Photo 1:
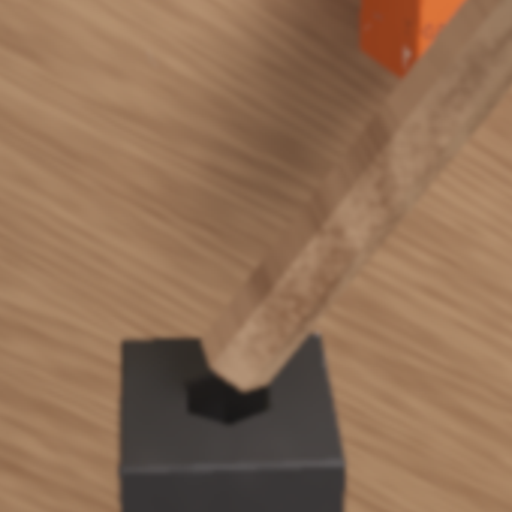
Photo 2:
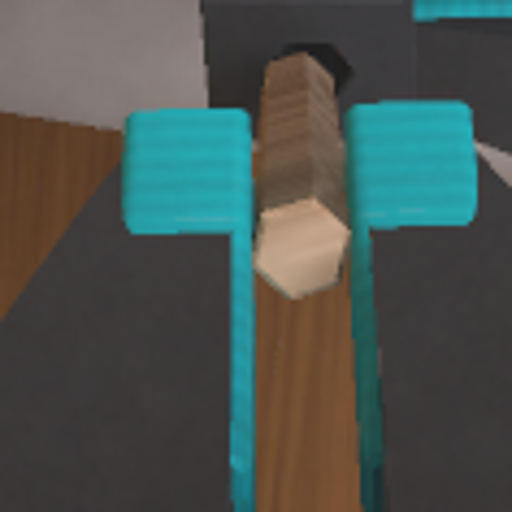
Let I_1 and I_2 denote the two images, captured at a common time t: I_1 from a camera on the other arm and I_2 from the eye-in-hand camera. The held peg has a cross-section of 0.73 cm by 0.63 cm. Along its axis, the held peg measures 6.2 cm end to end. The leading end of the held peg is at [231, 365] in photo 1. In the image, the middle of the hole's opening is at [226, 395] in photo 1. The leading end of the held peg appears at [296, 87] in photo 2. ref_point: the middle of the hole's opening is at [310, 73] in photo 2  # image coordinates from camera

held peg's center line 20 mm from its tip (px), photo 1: [361, 202]
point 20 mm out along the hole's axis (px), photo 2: [302, 224]
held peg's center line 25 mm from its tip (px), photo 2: [298, 138]
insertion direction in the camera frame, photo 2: [0.03, -0.61, 0.80]
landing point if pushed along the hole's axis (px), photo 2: [297, 69]
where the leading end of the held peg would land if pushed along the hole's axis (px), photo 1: [231, 387]
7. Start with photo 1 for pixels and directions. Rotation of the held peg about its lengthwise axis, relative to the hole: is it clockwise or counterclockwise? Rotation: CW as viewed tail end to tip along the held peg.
counterclockwise
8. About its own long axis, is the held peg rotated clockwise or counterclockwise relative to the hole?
counterclockwise
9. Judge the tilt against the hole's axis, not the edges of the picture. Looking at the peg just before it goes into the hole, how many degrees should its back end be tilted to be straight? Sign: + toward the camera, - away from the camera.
-2°
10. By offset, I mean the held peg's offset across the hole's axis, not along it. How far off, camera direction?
1 mm too far from the camera.
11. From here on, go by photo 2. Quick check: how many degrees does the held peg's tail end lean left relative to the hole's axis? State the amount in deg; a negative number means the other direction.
-1
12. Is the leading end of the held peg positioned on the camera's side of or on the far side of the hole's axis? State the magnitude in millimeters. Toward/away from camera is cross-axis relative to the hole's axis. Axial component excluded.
0 mm
